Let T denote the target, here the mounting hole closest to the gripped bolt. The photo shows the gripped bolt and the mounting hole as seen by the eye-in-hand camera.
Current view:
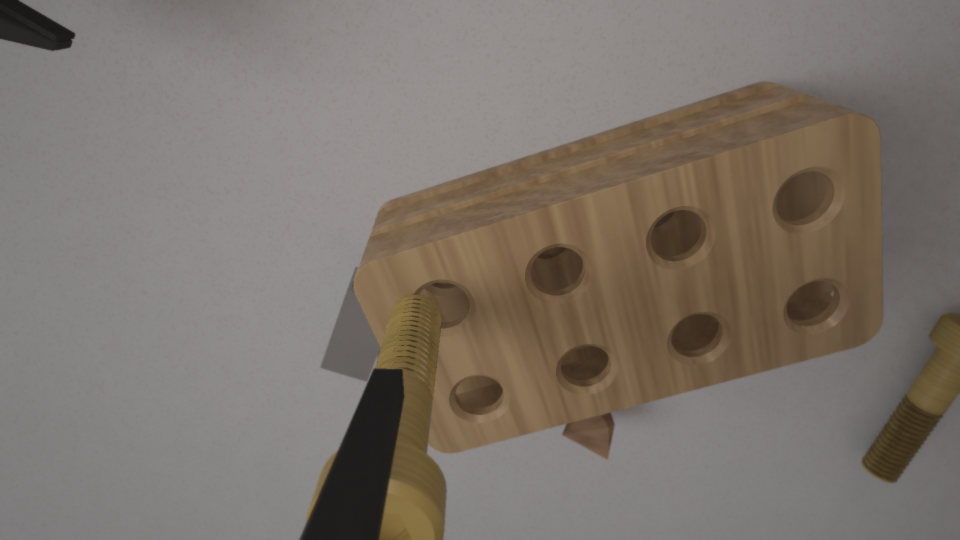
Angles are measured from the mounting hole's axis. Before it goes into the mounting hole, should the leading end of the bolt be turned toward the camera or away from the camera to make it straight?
toward

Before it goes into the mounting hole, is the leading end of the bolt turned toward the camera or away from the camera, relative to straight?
away

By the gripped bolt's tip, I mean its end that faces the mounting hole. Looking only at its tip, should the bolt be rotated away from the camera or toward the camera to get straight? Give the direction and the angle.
Toward the camera, 2°

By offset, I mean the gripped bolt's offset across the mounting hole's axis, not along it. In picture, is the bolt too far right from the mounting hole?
No
